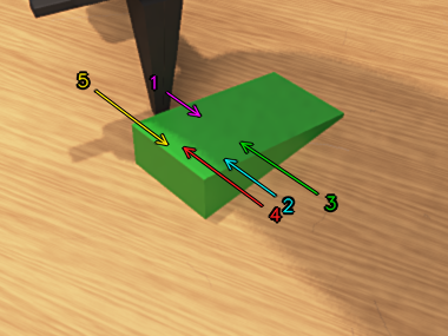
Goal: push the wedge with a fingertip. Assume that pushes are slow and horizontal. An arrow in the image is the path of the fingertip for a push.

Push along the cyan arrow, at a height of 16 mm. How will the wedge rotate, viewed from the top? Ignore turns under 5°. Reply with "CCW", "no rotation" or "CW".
CW
